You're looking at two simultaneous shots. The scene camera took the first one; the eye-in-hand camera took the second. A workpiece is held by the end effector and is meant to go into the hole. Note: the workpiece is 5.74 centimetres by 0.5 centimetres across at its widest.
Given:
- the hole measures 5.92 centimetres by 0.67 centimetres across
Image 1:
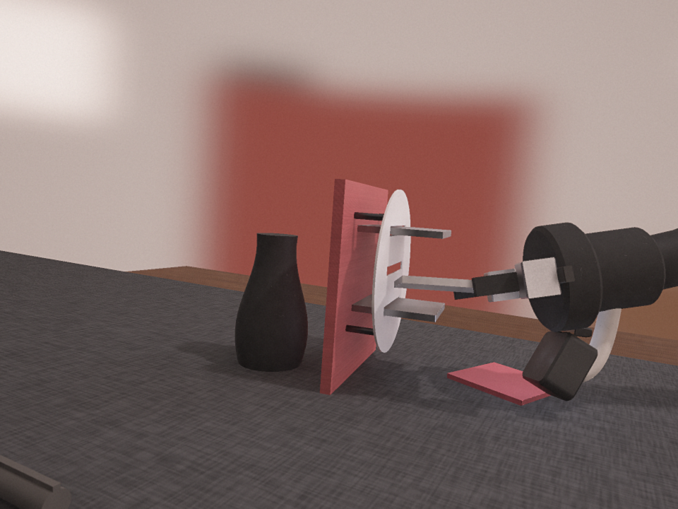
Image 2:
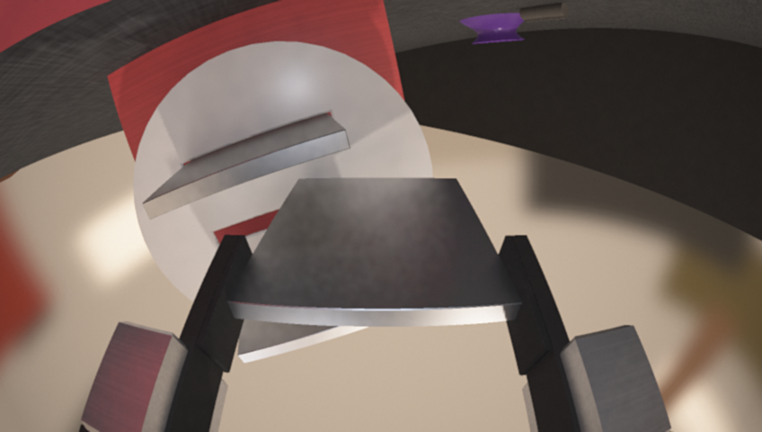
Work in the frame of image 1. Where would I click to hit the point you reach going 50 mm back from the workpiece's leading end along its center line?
(468, 286)
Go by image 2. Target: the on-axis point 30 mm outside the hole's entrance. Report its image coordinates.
(279, 257)
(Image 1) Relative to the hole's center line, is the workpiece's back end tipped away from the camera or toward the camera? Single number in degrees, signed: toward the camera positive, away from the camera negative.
-16
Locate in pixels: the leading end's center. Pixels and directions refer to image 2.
(377, 183)
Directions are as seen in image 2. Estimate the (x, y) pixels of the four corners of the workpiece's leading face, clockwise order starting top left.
(298, 178), (456, 178), (455, 190), (300, 190)
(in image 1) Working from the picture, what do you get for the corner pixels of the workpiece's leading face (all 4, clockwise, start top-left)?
(394, 281), (402, 275), (401, 282), (393, 287)
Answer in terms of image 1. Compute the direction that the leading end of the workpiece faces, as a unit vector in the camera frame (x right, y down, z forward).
[-1.00, -0.07, 0.02]
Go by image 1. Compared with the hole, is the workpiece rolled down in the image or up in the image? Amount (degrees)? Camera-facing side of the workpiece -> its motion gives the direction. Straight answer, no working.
up, 12 degrees
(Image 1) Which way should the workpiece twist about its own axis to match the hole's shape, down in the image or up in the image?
down
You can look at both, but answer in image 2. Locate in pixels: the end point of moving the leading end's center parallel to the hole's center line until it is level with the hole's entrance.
(370, 175)
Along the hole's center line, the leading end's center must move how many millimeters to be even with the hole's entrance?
10 mm
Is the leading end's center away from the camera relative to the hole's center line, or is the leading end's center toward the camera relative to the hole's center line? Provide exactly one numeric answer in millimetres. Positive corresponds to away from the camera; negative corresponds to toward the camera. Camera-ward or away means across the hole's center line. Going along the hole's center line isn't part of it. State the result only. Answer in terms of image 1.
-37
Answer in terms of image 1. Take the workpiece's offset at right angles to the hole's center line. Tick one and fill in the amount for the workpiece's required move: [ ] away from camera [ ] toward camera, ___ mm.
Away from camera, 37 mm
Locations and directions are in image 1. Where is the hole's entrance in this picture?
(395, 268)
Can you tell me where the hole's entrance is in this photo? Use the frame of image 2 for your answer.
(281, 217)
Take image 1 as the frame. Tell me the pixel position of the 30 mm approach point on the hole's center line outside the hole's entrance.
(433, 272)
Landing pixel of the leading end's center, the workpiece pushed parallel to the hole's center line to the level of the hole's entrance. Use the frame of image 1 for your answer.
(383, 280)
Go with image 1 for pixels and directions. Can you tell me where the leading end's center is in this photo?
(397, 281)
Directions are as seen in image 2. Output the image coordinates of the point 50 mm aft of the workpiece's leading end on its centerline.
(374, 274)
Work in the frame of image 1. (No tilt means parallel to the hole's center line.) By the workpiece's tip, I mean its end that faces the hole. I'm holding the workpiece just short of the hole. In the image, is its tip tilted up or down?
Down
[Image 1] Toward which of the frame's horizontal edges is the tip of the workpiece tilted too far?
Toward the bottom edge
